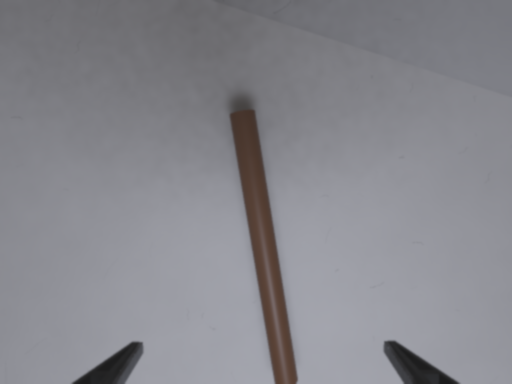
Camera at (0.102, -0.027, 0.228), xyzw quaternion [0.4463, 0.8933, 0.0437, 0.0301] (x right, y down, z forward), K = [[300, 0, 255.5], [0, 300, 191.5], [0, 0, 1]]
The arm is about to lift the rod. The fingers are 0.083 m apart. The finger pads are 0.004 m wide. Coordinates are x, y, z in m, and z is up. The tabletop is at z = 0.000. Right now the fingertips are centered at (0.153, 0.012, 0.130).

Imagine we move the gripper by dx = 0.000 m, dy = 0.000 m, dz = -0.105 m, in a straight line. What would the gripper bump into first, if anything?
Nothing

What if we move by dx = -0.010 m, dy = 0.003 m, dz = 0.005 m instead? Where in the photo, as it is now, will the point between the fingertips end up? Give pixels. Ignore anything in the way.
(289, 338)

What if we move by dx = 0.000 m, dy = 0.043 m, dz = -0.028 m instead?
(340, 363)

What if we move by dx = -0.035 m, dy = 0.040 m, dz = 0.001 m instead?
(419, 338)

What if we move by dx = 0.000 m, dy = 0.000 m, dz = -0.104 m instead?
(261, 253)

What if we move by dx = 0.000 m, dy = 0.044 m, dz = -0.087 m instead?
(316, 301)

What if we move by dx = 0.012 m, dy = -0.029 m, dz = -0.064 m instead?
(207, 262)

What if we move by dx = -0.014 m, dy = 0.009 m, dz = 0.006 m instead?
(309, 341)

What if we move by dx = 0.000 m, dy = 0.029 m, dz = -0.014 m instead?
(320, 366)
